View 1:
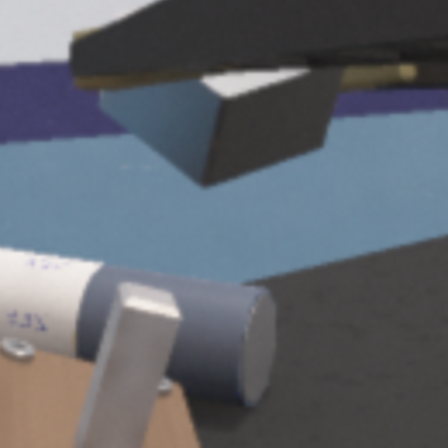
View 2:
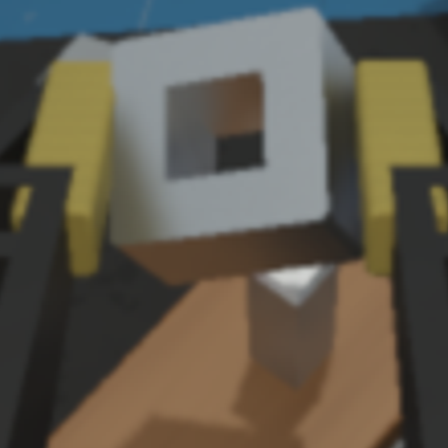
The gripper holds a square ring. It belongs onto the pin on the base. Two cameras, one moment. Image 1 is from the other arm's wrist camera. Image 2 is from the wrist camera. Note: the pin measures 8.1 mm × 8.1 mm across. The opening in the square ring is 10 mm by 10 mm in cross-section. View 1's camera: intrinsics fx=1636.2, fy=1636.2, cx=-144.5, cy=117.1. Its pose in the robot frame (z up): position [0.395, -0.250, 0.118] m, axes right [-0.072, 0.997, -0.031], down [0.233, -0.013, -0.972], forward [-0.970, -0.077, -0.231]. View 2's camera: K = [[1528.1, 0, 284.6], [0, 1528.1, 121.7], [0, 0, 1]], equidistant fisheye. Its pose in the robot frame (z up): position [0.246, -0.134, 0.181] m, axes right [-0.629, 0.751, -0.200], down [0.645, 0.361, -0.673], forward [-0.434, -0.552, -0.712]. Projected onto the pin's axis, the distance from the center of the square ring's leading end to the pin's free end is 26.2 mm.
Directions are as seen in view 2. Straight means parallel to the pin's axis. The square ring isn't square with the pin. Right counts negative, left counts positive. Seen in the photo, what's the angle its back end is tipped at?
18°
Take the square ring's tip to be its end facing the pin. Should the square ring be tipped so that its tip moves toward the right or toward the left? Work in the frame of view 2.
Its tip should move toward the left.
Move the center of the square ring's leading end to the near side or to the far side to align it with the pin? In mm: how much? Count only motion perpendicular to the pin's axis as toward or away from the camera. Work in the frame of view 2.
far side, 4.3 mm
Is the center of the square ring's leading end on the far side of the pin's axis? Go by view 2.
no
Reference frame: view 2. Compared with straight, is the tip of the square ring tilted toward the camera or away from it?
The tip is tilted 11° away from the camera.
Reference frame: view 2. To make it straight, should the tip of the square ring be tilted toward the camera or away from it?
The tip should be tilted 11° toward the camera.
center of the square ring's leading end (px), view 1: (209, 127)
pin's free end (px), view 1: (150, 294)
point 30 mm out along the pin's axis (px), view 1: (211, 90)
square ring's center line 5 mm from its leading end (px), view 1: (216, 95)
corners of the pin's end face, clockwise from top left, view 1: (127, 282), (170, 292), (175, 308), (131, 297)
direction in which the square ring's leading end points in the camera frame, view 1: [-0.07, 0.83, 0.55]
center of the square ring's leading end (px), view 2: (261, 175)
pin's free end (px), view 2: (292, 260)
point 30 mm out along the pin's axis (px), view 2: (293, 119)
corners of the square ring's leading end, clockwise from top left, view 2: (164, 95), (356, 64), (367, 262), (164, 287)
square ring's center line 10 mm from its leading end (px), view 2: (228, 140)
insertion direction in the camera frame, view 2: [0.00, 0.56, 0.83]
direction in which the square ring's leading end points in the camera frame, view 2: [0.30, 0.37, 0.88]
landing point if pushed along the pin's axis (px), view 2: (264, 292)
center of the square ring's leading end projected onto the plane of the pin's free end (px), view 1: (155, 308)
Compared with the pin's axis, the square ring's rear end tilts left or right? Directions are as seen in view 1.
left
